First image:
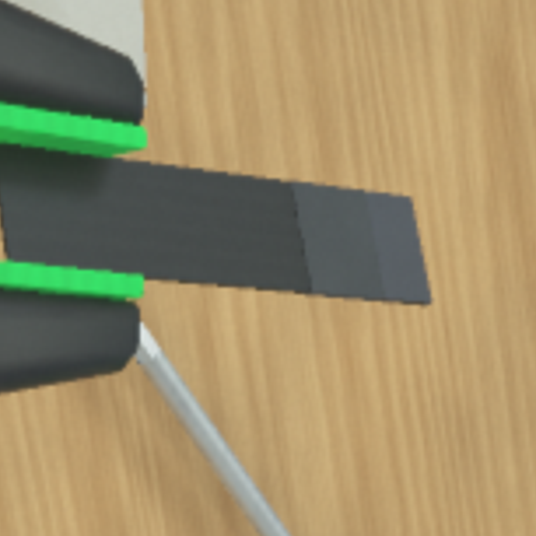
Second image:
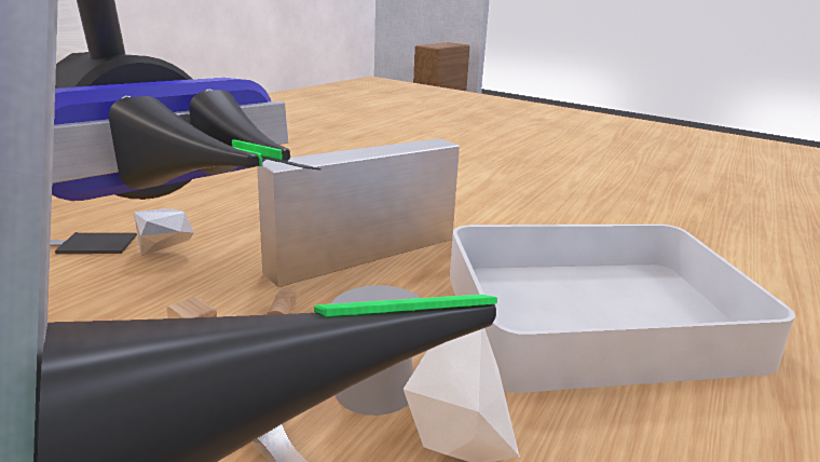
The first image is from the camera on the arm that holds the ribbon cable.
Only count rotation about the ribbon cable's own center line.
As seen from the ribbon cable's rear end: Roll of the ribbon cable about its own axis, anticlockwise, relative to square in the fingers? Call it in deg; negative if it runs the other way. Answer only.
15
